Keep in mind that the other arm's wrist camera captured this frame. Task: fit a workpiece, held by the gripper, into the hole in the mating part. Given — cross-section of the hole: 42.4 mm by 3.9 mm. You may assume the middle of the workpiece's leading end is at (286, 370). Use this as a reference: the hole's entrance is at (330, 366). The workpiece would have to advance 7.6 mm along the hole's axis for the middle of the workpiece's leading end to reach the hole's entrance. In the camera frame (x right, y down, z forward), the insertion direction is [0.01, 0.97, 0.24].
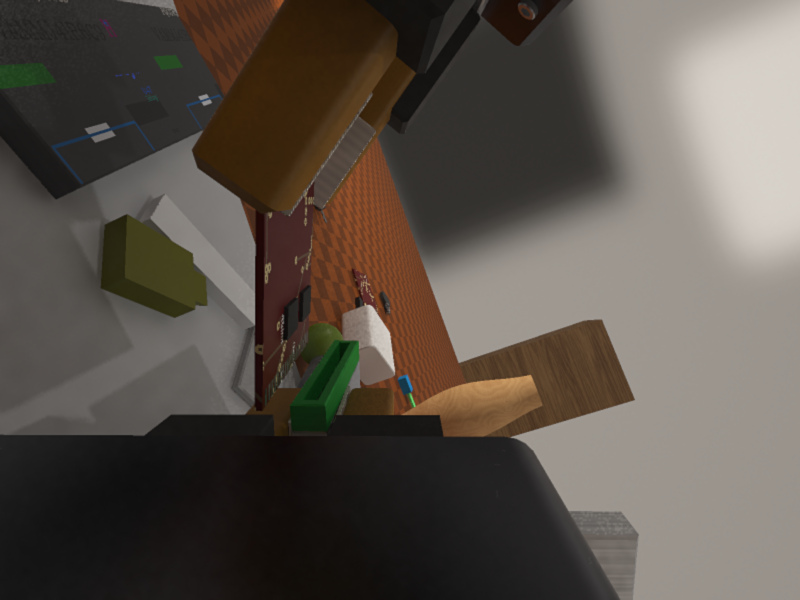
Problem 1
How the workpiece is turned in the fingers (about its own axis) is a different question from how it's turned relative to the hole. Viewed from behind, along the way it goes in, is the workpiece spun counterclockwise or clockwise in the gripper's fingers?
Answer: clockwise
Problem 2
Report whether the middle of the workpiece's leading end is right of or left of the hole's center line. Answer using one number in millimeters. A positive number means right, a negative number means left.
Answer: -11.4
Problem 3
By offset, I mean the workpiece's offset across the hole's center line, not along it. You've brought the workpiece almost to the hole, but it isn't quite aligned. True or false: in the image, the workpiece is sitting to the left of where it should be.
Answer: True
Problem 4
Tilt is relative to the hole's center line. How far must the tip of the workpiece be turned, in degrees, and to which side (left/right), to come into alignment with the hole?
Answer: 5.3 degrees, right
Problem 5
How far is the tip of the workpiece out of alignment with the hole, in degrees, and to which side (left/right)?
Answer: 5.3 degrees, left
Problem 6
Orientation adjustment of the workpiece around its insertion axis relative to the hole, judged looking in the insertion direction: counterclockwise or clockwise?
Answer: clockwise
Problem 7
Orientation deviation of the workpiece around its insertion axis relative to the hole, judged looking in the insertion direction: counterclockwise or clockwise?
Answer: counterclockwise
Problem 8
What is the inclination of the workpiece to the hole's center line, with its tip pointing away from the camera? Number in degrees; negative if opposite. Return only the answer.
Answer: 1.4
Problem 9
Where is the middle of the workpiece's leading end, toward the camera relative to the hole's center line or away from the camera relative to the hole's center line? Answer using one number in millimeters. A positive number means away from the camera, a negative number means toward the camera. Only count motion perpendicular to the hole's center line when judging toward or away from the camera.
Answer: -18.8
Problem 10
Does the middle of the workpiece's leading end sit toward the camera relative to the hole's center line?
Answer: yes
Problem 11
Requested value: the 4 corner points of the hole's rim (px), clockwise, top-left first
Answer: (339, 342), (350, 342), (318, 400), (302, 399)
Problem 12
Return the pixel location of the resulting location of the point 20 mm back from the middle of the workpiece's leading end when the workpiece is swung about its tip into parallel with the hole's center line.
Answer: (280, 288)
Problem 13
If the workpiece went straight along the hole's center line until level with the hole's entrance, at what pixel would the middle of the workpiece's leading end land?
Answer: (288, 399)
